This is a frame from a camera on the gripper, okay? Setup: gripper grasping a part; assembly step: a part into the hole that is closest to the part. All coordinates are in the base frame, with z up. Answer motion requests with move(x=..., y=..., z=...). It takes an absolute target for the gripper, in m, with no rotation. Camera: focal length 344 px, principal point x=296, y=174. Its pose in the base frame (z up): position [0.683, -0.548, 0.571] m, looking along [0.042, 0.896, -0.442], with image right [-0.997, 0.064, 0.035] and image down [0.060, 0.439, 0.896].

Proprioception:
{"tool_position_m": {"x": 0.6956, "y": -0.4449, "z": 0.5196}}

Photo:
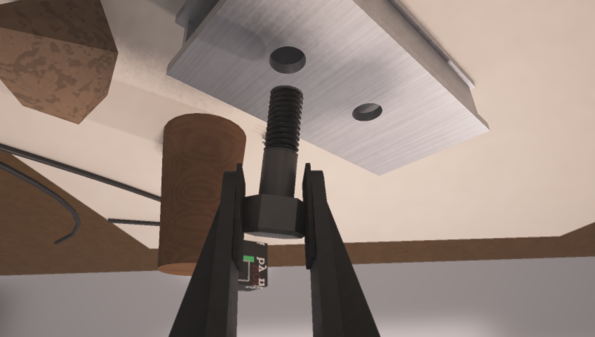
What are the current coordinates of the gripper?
{"x": 0.6956, "y": -0.4449, "z": 0.5196}
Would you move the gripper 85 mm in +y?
move(x=0.6956, y=-0.3599, z=0.5196)
